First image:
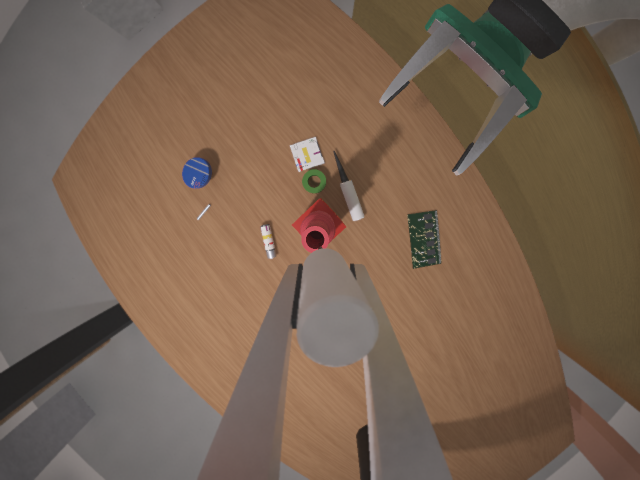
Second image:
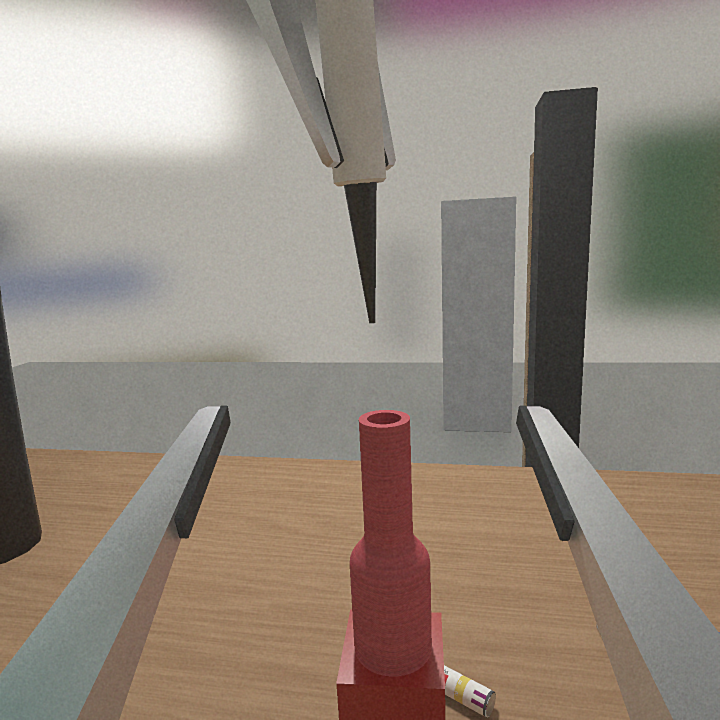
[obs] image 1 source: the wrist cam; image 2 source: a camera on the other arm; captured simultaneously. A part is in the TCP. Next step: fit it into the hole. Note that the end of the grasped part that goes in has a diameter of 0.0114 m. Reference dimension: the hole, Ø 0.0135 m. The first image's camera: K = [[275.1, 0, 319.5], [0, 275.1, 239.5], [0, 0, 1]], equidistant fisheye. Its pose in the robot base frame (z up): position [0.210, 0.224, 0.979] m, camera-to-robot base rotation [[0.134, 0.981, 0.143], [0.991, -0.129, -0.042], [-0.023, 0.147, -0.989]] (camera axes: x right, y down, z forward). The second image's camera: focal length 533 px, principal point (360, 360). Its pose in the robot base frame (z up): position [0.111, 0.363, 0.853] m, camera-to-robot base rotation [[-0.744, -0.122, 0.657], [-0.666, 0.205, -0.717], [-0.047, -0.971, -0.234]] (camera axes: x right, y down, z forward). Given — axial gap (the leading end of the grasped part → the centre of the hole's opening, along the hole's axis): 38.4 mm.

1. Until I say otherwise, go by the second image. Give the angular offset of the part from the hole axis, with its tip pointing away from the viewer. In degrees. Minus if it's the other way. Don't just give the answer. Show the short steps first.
If it were straight, the part would be seen about 80° from end-on
It's seen about 78° from end-on
Its tail end leans 80 - 78 = 2° toward the viewer, so its tip points away from the viewer
Answer: 2
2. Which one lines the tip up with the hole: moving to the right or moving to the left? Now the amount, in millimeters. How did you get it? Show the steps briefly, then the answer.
Tip at (372, 323), hole at (384, 418)
Gap along the axis ≈ 38.4 mm
Pushed straight in, it lands at (376, 421)
Its miss has a component of 8.0 px to the left
Scale that way ≈ 2.58 px/mm
Offset = 8.0 / 2.58 = 3.1 mm
Answer: 3.1 mm right
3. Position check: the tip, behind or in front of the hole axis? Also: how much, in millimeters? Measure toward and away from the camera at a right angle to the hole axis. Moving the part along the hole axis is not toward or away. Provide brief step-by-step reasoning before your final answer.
Tip at (372, 323), hole at (384, 418)
Gap along the axis ≈ 38.4 mm
Pushed straight in, it lands at (376, 421)
Its miss has a component of 3.1 px toward the viewer
Scale that way ≈ 0.89 px/mm
Offset = 3.1 / 0.89 = 3.5 mm
Answer: 3.5 mm in front
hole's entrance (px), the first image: (315, 239)
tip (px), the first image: (320, 248)
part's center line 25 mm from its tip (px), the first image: (322, 257)
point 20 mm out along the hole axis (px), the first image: (313, 244)
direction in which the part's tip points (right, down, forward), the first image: [-0.04, -0.15, 0.99]
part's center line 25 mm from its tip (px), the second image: (366, 254)
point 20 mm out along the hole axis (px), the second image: (382, 368)
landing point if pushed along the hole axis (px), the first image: (321, 239)
